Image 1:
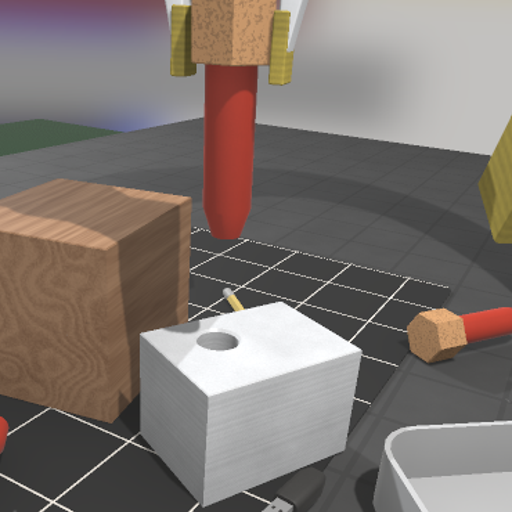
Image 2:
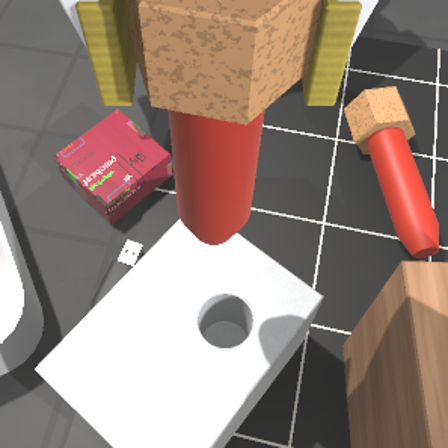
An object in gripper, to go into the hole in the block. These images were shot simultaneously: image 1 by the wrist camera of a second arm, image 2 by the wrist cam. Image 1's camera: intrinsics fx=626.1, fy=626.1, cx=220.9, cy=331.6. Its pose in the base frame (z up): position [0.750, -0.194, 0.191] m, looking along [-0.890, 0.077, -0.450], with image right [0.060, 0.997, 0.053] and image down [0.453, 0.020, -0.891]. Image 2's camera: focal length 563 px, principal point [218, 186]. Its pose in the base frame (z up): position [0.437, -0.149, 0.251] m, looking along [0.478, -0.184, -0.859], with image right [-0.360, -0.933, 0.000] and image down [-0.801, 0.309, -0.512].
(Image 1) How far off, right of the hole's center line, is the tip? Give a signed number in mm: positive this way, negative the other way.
1
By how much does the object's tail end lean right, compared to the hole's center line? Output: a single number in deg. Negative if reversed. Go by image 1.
-1.3
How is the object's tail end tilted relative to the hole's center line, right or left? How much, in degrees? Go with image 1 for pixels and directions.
left, 1.3 degrees
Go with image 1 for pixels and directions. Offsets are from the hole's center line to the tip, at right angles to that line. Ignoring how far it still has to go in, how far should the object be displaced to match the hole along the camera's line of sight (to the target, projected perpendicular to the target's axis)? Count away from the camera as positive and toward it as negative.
+10 mm
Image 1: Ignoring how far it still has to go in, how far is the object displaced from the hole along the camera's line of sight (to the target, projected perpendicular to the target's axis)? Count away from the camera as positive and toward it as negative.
-10 mm
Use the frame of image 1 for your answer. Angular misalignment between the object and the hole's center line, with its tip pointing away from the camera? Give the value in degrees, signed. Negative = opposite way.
0.6
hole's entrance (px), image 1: [217, 339]
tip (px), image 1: [225, 234]
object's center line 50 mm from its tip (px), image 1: [230, 106]
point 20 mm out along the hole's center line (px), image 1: [220, 299]
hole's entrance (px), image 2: [225, 319]
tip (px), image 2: [213, 225]
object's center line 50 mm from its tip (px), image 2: [216, 110]
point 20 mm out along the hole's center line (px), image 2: [226, 299]
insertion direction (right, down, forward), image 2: [0.00, 0.51, 0.86]
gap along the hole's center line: 54 mm
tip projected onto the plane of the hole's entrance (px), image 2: [214, 293]
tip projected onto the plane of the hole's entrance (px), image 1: [219, 349]
